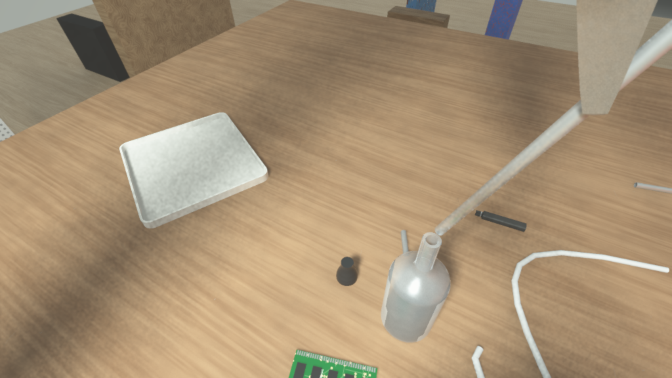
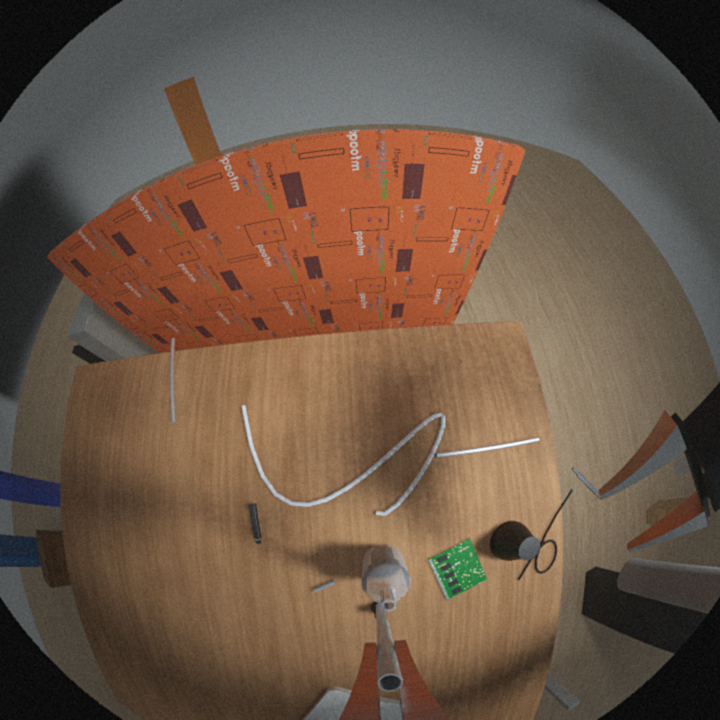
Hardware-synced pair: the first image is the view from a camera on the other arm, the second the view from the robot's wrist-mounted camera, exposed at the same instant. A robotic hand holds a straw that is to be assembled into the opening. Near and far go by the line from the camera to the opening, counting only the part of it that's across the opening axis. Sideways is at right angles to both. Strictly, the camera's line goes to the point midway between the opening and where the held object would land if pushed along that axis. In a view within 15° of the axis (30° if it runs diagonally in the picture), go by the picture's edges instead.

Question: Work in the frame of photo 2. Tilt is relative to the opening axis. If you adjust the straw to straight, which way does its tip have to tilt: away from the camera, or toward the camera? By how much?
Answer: Toward the camera, 19 degrees
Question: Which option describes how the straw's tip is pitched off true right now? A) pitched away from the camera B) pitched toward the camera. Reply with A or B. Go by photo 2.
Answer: A
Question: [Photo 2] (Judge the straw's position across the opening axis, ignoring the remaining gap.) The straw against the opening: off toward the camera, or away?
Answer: toward the camera
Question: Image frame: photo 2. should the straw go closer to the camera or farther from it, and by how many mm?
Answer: farther from the camera, 2 mm
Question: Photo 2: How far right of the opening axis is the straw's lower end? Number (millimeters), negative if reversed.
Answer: -7
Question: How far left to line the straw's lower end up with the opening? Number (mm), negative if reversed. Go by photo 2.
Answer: -7
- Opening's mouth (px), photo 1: [431, 240]
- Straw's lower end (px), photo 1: [439, 230]
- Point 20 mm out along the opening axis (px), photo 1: [438, 221]
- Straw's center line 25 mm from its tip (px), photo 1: [459, 213]
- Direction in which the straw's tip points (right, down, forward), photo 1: [-0.26, 0.53, 0.80]
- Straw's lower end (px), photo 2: [380, 606]
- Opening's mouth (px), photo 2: [389, 605]
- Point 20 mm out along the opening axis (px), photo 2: [390, 616]
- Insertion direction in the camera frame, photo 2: [0.04, 0.40, 0.91]
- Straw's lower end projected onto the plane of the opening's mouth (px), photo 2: [380, 604]
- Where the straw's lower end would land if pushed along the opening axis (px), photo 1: [438, 233]
